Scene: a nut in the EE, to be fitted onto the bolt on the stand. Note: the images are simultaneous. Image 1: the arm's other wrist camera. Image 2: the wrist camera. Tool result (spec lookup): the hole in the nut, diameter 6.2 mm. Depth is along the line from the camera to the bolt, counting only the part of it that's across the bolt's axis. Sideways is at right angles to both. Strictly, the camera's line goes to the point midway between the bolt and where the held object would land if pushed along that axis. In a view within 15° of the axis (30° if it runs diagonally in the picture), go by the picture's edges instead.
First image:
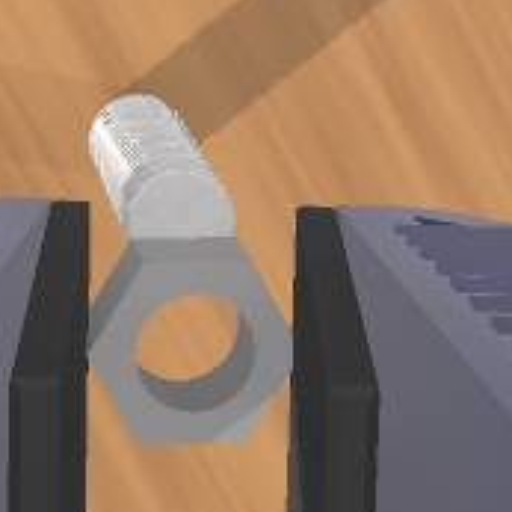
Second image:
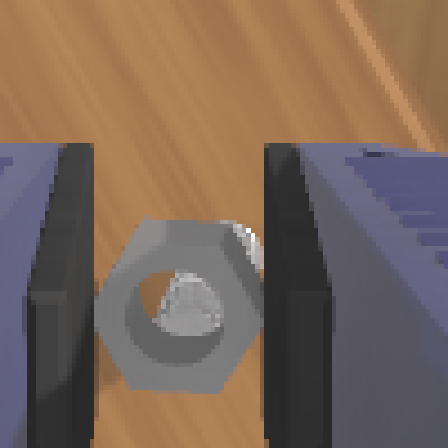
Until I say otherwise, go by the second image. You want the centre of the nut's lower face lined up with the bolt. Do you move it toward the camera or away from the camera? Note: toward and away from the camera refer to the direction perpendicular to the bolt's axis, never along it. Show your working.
The second image: leading end at (186, 290), bolt at (188, 352)
The first image: leading end at (180, 324), bolt at (180, 222)
Let g be the gap along the axis, d the offset away from the second image's camera, and s the offset to the right in the second image
s ≈ -1.6 mm
In the second image it looks -3.6 mm out along the axis: 0.38 g + 0.92 d + 0.02 s = -3.6
In the first image it looks 4.7 mm out along the axis: 0.29 g - 0.64 d - 0.71 s = 4.7
Solving: g = 2.0 mm, d = -4.7 mm
=> away
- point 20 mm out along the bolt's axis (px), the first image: (241, 337)
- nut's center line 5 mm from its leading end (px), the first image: (195, 353)
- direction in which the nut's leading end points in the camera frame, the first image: [-0.15, -0.17, 0.97]
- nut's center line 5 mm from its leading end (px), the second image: (174, 318)
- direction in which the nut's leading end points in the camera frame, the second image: [0.15, -0.19, 0.97]
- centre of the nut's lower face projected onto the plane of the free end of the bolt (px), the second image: (191, 280)
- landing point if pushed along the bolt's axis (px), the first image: (175, 312)
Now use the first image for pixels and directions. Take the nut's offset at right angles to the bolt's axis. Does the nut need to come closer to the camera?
Yes.
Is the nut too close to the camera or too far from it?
Too far
